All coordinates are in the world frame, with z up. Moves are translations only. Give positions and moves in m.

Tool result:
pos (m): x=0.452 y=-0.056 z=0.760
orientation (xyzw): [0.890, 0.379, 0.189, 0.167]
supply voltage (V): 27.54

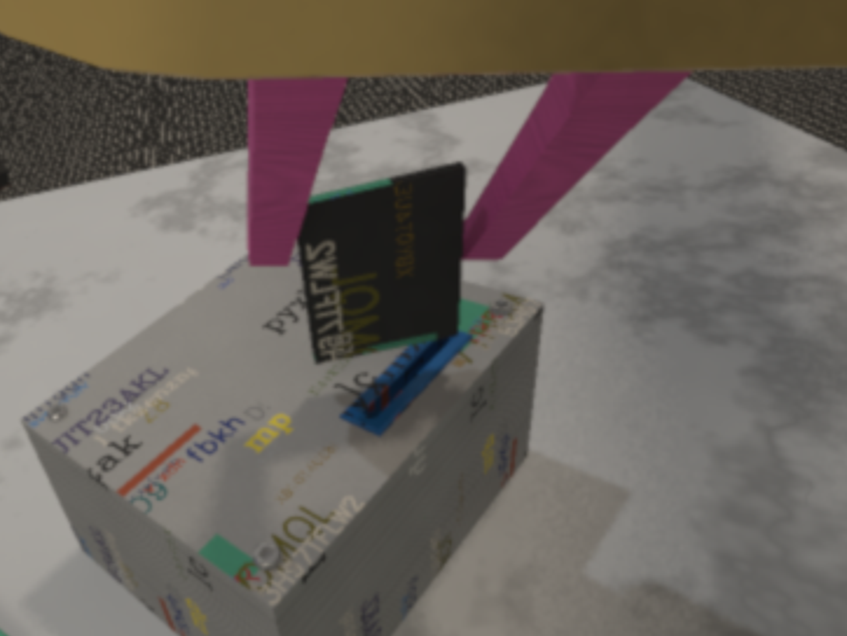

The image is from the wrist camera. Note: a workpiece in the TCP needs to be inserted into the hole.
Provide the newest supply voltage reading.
27.54 V
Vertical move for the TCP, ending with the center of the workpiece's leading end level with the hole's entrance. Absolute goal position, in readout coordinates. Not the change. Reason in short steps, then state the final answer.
Now at x=0.452 y=-0.056 z=0.760
Move by x=0.000 y=0.000 z=-0.006
x: 0.452 + 0.000 = 0.452
y: -0.056 + 0.000 = -0.056
z: 0.760 - 0.006 = 0.754
So: x=0.452 y=-0.056 z=0.754
